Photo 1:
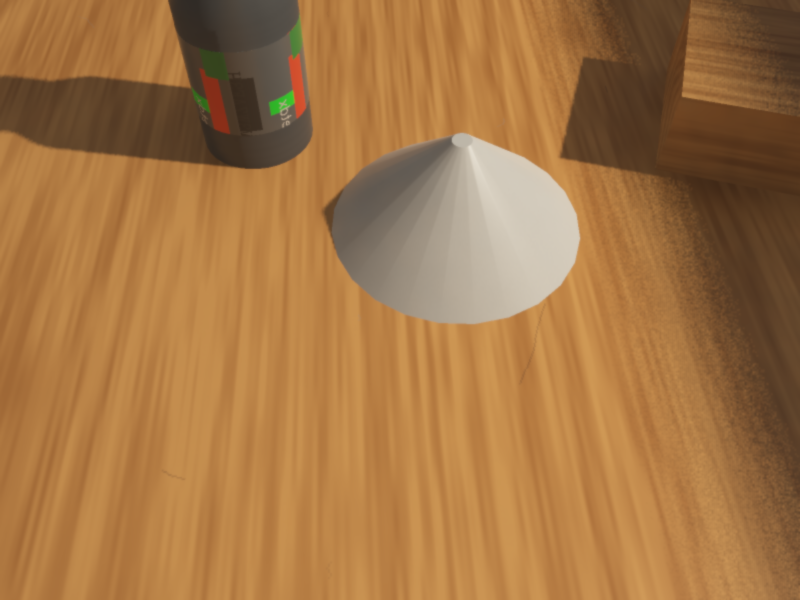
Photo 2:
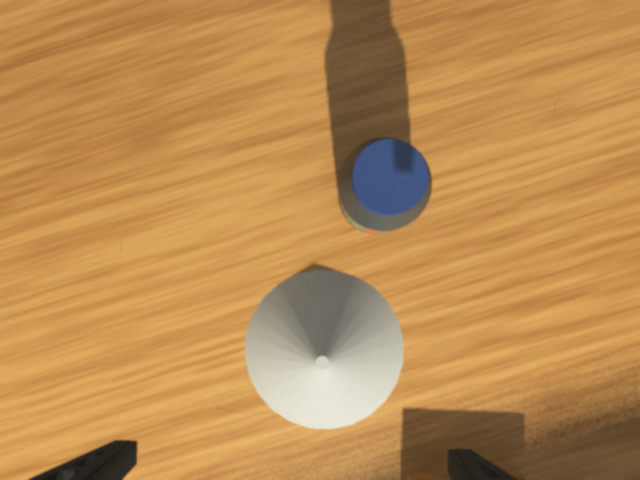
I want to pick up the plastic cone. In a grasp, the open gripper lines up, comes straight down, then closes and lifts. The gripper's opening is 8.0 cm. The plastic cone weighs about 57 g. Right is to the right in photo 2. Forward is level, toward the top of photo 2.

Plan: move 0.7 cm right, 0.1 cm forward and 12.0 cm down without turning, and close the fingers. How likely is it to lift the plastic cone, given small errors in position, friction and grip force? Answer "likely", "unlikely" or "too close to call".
unlikely

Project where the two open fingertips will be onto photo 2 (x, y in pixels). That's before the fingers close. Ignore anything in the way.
(240, 359) and (413, 363)

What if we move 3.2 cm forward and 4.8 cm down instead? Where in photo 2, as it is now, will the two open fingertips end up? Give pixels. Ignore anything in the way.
(185, 310) and (420, 314)
